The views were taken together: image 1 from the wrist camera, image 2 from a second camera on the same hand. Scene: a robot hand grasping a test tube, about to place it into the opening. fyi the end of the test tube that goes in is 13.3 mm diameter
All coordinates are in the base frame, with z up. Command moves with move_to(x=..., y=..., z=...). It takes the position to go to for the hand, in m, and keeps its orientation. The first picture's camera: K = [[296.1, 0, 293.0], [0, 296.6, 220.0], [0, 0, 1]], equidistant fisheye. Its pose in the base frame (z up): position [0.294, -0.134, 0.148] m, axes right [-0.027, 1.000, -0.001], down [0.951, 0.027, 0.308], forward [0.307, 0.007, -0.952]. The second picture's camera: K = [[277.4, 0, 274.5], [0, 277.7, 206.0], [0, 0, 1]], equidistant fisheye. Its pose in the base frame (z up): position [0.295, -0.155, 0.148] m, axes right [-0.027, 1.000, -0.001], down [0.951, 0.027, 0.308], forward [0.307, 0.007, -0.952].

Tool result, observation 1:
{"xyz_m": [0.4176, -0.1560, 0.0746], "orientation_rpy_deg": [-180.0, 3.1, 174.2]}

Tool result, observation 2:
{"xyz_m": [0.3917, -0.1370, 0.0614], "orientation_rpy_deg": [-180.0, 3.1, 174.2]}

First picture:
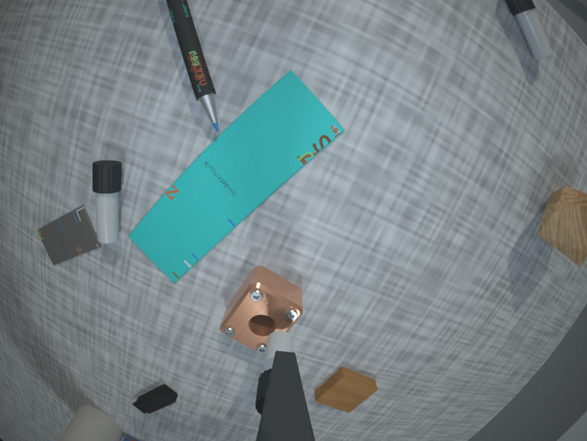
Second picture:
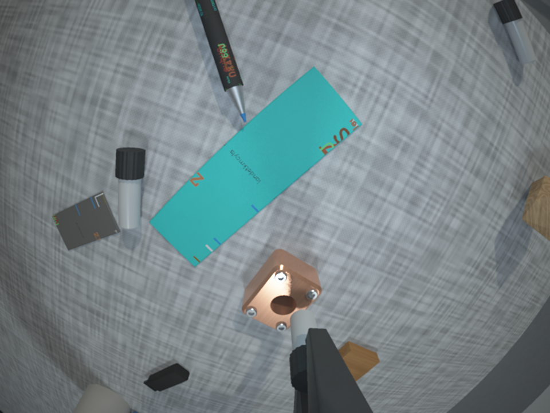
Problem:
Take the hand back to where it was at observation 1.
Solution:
move_to(x=0.4176, y=-0.1560, z=0.0746)
